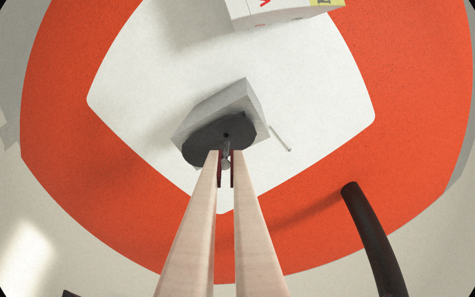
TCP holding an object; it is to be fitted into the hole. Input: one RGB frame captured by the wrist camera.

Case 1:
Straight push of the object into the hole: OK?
Not yet. Shift the object 2 mm left and 3 mm towards the camera. Then push it straight in.
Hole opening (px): (225, 135)
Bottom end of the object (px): (227, 138)
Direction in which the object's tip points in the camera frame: [0.03, -0.54, 0.84]
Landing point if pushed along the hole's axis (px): (227, 138)
